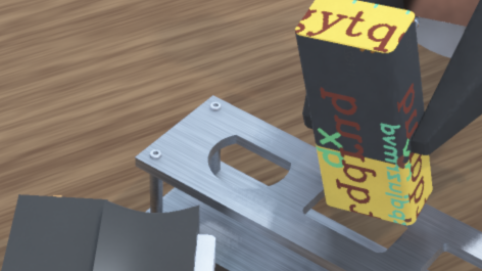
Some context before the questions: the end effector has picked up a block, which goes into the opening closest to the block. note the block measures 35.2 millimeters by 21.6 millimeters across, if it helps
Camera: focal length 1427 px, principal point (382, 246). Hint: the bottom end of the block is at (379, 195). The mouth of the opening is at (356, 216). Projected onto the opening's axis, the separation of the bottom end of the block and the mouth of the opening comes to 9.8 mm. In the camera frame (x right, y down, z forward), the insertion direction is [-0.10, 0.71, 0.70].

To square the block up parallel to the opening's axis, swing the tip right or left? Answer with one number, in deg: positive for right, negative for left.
-11.0
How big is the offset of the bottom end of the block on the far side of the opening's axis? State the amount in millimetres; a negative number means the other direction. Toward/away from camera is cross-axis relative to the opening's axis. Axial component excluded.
2.3
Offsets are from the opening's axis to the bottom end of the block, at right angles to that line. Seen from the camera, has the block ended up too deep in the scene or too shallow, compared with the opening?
Too deep
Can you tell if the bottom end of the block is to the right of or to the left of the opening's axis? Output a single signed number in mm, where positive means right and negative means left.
7.2
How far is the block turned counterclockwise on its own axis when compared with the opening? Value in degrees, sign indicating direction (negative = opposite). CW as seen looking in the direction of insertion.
9.1
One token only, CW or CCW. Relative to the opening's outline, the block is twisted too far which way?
CCW
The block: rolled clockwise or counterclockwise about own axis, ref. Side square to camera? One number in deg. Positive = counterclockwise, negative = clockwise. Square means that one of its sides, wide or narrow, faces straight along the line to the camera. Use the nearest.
-29.5
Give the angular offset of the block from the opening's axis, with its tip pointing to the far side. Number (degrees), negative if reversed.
4.4
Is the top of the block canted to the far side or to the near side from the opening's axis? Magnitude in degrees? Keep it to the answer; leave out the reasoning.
4.4° to the near side
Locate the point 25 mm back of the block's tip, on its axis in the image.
(372, 146)
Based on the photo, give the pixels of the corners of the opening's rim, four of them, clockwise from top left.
(299, 211), (333, 179), (414, 221), (381, 255)
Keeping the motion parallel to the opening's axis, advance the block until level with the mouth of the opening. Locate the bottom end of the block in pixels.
(376, 214)
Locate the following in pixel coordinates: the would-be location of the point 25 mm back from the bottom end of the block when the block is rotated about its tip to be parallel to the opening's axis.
(386, 143)
